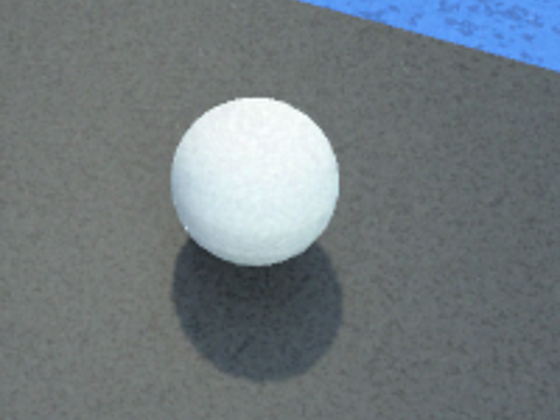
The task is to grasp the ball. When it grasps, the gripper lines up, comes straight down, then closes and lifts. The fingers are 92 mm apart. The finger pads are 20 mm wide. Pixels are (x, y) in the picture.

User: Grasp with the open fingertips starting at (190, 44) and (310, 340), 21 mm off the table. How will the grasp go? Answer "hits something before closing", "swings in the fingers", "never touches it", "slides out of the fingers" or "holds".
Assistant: holds
